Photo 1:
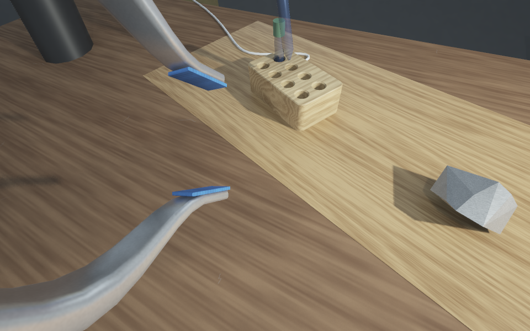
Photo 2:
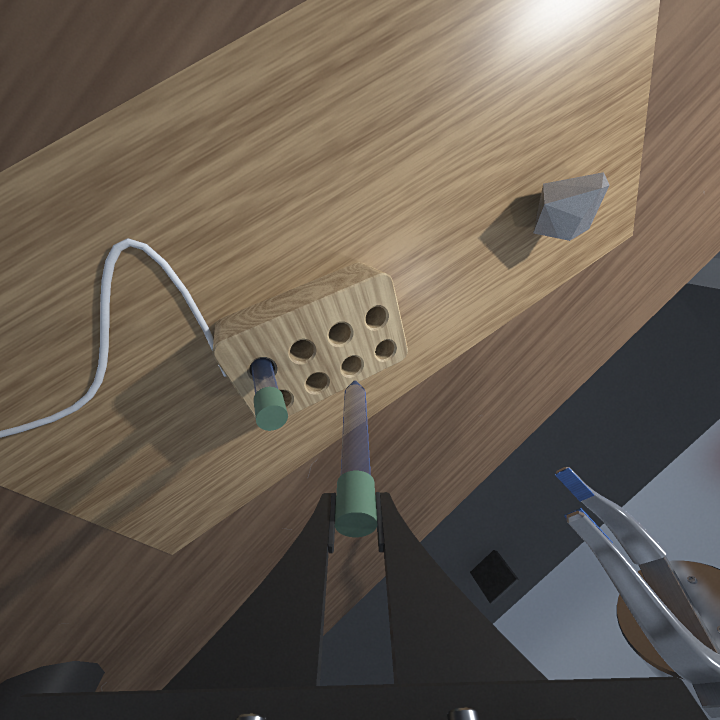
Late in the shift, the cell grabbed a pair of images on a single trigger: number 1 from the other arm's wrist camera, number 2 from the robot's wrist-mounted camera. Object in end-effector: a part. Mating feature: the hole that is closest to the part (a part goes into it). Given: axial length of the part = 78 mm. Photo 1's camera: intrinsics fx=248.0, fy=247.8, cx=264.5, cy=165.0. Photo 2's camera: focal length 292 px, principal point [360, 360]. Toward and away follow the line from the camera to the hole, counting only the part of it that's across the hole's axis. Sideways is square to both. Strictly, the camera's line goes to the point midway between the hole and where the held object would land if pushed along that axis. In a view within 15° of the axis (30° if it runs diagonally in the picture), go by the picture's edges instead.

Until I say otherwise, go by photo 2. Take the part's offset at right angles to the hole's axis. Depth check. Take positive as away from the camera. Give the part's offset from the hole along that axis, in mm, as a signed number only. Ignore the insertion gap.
-6.6

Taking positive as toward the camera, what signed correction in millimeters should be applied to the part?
-6.6 mm

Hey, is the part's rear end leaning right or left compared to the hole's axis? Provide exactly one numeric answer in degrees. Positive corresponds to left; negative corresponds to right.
18

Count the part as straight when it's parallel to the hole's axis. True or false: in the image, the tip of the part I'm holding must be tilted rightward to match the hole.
False

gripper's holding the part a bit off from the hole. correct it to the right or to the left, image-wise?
to the right

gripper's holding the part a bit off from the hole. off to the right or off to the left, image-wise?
to the left
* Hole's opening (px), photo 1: [287, 83]
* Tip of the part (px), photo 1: [289, 59]
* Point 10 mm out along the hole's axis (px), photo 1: [287, 75]
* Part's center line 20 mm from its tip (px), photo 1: [286, 38]
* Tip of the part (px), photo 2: [355, 382]
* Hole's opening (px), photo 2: [352, 366]
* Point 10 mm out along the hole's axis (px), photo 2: [358, 374]
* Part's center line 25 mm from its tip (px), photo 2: [355, 412]
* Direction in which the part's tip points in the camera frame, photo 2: [-0.02, -0.49, 0.87]
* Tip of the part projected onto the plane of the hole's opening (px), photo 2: [341, 363]
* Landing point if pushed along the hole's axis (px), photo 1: [288, 79]
